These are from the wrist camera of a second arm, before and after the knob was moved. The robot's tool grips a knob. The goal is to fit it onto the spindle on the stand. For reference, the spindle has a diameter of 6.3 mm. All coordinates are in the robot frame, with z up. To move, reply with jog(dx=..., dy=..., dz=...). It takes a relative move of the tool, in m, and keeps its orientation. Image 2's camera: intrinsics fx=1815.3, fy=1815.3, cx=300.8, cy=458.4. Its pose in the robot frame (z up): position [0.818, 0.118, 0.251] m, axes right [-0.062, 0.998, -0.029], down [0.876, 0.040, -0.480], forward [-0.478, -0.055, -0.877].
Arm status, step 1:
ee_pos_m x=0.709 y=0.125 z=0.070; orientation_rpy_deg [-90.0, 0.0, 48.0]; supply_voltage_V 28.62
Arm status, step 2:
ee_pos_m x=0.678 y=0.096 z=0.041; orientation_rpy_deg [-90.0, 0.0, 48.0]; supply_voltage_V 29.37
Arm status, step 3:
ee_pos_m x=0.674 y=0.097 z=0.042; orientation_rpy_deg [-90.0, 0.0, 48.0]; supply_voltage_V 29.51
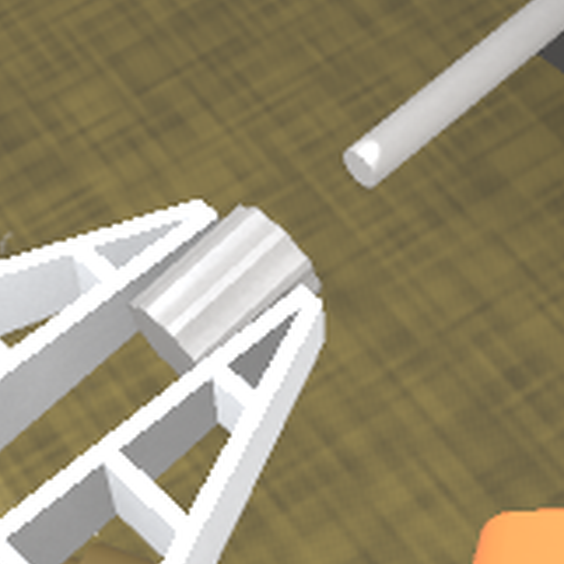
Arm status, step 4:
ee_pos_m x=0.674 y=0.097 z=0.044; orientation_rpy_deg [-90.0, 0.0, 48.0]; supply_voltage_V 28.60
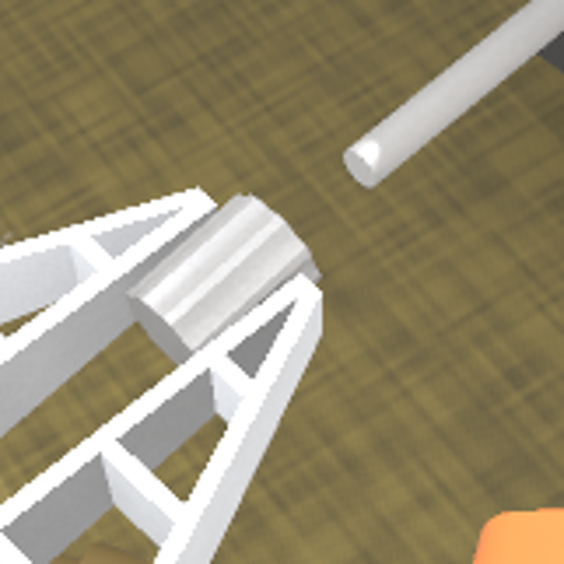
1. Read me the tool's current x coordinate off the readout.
0.674
